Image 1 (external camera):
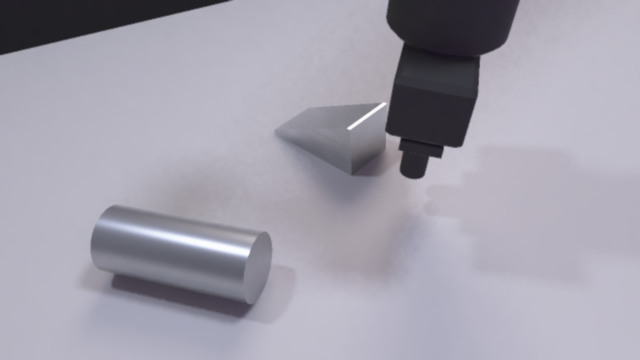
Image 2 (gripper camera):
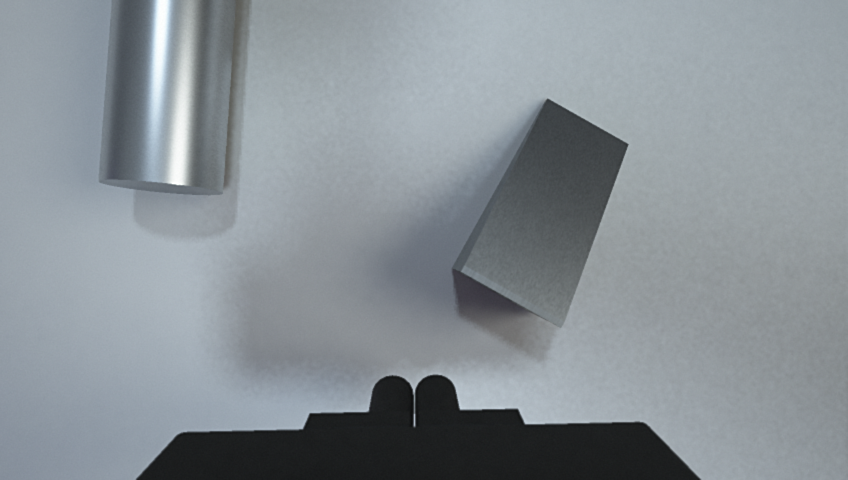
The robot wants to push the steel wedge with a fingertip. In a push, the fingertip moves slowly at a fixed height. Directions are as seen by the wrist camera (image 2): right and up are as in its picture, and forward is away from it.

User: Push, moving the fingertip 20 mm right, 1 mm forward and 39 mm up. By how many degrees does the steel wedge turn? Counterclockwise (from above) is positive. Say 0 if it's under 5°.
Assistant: -6

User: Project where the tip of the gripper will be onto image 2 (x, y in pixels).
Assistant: (480, 264)

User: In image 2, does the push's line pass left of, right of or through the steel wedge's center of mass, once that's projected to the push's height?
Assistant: Left of it
